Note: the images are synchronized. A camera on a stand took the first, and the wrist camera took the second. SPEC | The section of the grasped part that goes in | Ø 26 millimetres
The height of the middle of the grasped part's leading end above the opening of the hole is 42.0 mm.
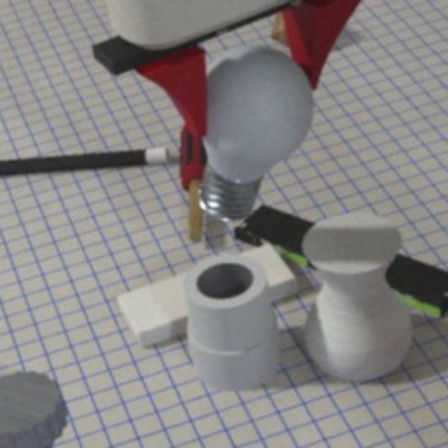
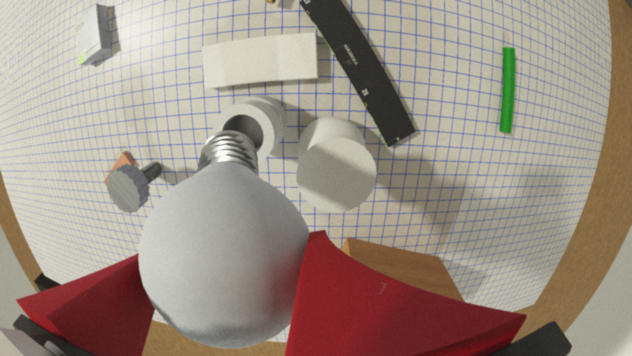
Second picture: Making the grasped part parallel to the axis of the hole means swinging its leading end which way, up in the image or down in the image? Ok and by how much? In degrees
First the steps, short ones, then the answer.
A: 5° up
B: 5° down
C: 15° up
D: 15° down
Leading end at [229, 154]
50 mm back along its center line: [226, 242]
If it were straight, that would be at [175, 207]
The difference has a component of 39.5 px down in the image
At about 3.01 px/mm, that's 39.5 / 3.01 = 13.1 mm
Its tail end leans asin(13.1 / 50) = 15° that way, so its leading end points up in the image
So: D
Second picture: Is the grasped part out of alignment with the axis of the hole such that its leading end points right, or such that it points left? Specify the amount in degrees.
15° left
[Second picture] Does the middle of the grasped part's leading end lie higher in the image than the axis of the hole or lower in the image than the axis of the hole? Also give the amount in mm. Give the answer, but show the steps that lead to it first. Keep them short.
Leading end at [229, 154], hole at [242, 136]
Gap along the axis ≈ 42.0 mm
Pushed straight in, it lands at [251, 134]
Its miss has a component of 1.6 px up in the image
Scale that way ≈ 1.61 px/mm
Offset = 1.6 / 1.61 = 1.0 mm
So: 1.0 mm higher
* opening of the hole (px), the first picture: [225, 280]
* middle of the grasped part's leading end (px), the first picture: [225, 202]
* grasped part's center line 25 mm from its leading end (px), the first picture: [237, 162]
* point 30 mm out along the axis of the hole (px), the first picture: [216, 229]
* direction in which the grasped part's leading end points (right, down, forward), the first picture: [-0.23, 0.59, 0.77]
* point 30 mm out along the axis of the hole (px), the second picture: [225, 149]
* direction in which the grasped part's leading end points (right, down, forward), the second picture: [-0.25, -0.58, 0.77]
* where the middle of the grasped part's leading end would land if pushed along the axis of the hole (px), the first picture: [236, 275]
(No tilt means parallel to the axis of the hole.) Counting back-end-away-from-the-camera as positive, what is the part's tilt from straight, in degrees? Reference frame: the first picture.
-12 degrees
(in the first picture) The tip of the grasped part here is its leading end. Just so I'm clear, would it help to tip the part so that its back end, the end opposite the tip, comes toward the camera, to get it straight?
No
